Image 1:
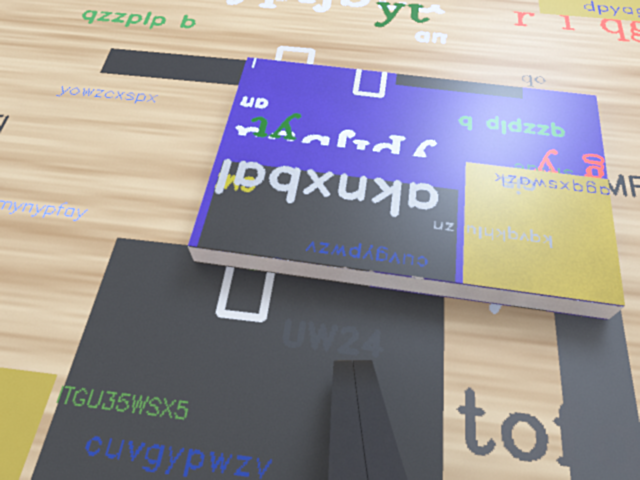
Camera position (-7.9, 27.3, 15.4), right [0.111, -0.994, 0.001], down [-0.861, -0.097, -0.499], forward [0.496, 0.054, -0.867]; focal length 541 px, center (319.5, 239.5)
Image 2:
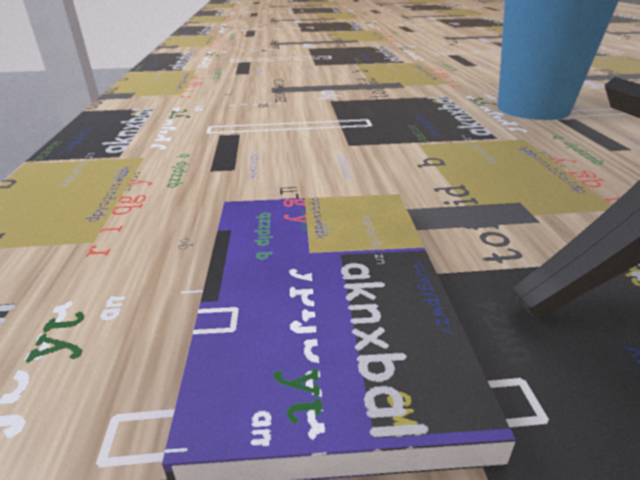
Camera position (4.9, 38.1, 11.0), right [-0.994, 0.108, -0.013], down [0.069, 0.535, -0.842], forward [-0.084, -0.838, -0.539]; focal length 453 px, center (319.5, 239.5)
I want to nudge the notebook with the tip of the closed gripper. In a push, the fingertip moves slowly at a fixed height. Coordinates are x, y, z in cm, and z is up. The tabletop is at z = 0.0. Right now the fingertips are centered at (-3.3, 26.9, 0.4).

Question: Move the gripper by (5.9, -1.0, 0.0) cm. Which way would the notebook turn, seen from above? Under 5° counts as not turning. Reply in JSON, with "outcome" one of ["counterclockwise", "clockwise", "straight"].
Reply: {"outcome": "straight"}
